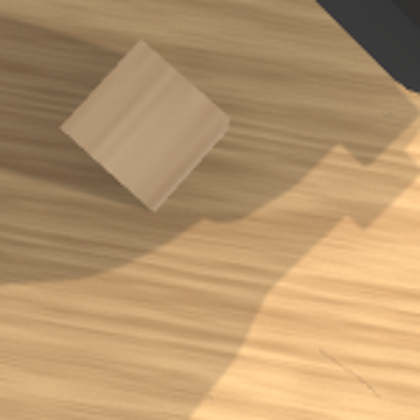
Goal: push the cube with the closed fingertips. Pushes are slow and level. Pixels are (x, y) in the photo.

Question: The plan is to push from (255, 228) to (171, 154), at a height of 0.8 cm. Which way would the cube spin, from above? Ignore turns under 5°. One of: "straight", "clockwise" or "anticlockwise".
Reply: straight
